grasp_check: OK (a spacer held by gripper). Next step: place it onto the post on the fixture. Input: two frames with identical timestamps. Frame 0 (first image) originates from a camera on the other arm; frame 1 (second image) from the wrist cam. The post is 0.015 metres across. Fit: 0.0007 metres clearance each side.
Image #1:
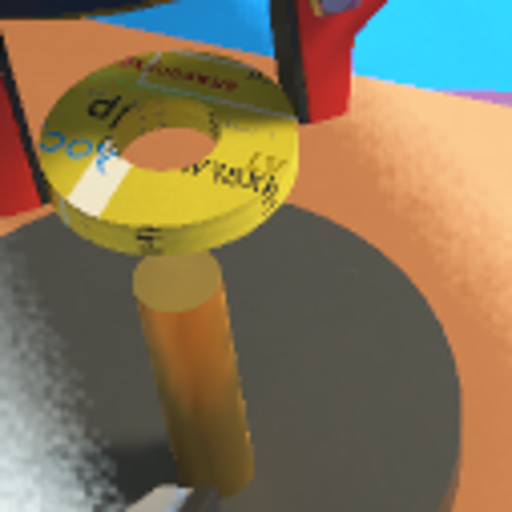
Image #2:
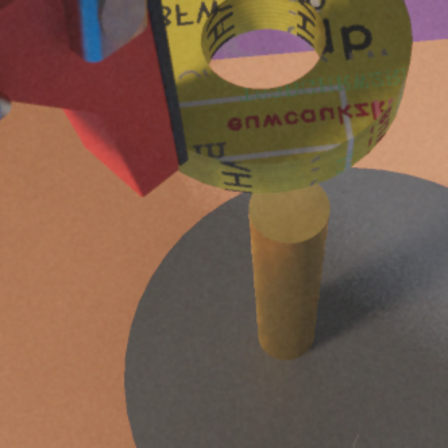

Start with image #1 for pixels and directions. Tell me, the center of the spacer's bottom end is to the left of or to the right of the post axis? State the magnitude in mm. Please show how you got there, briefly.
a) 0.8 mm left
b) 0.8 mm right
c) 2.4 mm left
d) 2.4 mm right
Bottom at [170, 163], post at [176, 277]
Gap along the axis ≈ 29.0 mm
Pushed straight on, it lands at [193, 289]
Its miss has a component of 14.6 px to the right
Scale that way ≈ 6.01 px/mm
Offset = 14.6 / 6.01 = 2.4 mm
Answer: d
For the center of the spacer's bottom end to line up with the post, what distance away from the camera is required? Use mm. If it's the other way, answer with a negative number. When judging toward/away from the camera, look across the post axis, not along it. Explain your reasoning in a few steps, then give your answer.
Image #1: bottom at [170, 163], post at [176, 277]
Image #2: bottom at [264, 75], post at [289, 207]
Let g be the gap along the axis, d the offset away from image #1's camera, and s the offset to the right in image #1
s ≈ 2.4 mm
In image #1 it looks 17.1 mm out along the axis: 0.67 g + 0.74 d - 0.01 s = 17.1
In image #2 it looks 17.7 mm out along the axis: 0.58 g - 0.63 d - 0.51 s = 17.7
Solving: g = 29.1 mm, d = -3.2 mm
Answer: 3.2
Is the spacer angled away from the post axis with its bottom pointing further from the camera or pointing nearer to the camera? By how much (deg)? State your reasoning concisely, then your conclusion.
If it were straight, the spacer would be seen about 46° from end-on
It's seen about 47° from end-on
Its rear end leans 47 - 46 = 1° further from the camera, so its bottom points nearer to the camera
Answer: Nearer, 1 deg
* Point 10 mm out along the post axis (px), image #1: [168, 237]
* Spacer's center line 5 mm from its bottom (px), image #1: [167, 139]
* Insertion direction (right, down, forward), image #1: [-0.07, 0.71, 0.70]
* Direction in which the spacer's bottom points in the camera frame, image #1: [-0.10, 0.73, 0.68]
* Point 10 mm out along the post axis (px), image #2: [290, 171]
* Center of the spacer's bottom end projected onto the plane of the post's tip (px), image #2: [268, 203]
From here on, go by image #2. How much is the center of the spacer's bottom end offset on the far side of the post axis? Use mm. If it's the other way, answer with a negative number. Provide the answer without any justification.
1.0
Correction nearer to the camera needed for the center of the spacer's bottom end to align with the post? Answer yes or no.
Yes
